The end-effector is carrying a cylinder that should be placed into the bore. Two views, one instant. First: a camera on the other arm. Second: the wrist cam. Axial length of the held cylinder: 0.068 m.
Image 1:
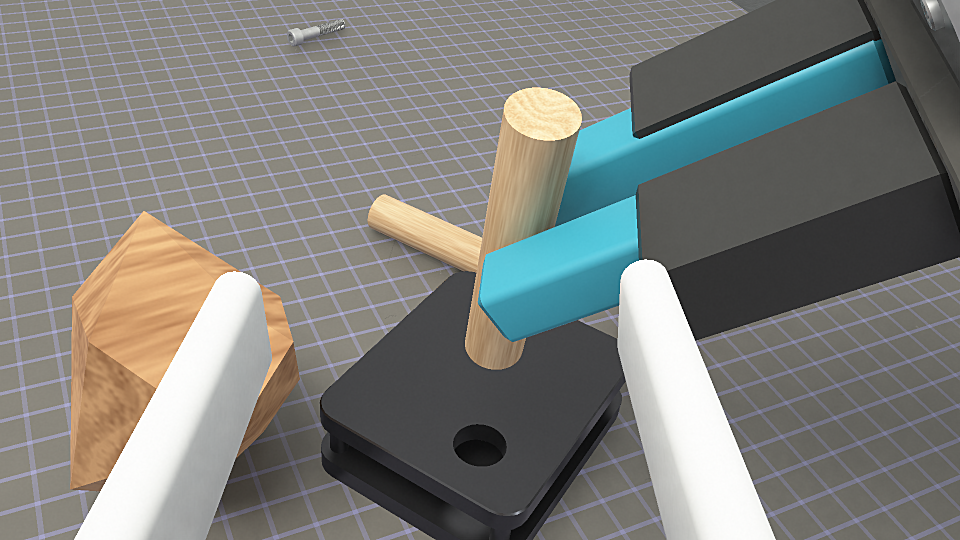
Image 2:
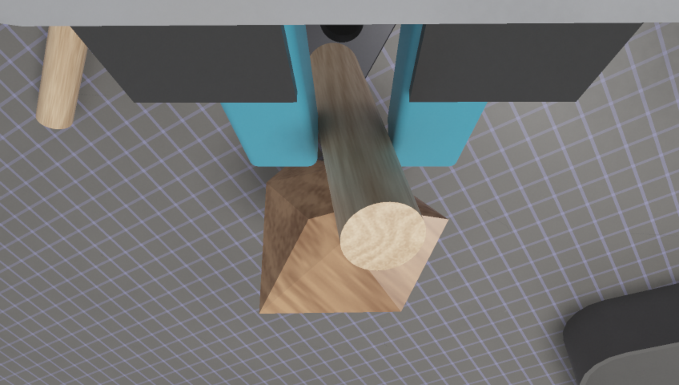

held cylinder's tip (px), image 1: (493, 345)
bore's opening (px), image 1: (479, 444)
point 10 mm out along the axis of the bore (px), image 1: (483, 418)
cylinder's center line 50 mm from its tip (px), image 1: (526, 189)
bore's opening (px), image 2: (341, 21)
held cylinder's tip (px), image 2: (332, 68)
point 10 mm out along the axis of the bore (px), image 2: (339, 32)
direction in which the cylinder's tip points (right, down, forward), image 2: [-0.12, -0.56, 0.82]
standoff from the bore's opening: 34.7 mm
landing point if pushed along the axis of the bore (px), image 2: (341, 21)
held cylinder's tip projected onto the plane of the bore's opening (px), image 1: (479, 444)
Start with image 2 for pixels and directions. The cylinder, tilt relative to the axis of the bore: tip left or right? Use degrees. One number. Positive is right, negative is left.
-10
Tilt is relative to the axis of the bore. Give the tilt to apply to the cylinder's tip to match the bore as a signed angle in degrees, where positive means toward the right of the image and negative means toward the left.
+10°
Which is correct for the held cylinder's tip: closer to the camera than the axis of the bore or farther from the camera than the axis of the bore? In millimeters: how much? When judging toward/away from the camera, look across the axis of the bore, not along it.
farther, 0.1 mm
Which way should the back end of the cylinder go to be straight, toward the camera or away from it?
Away from the camera, by 4°.
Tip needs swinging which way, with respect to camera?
Toward the camera.
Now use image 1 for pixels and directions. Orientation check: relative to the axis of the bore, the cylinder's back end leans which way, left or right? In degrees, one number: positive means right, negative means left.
2
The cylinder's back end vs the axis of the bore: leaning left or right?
right
